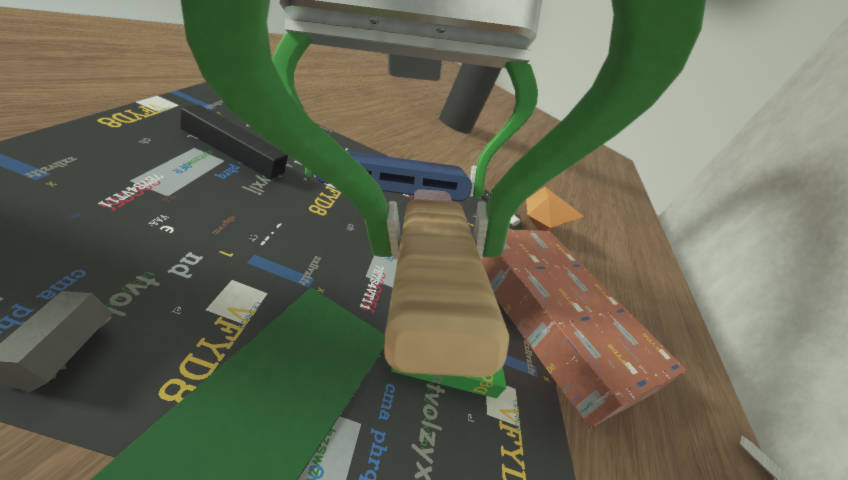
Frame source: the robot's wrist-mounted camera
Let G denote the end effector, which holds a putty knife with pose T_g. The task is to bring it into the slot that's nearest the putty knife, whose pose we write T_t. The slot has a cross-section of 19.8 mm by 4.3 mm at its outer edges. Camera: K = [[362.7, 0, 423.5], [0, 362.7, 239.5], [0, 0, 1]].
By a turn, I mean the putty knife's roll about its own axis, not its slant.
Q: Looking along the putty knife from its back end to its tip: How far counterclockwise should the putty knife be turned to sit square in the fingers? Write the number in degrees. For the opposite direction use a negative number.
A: 5
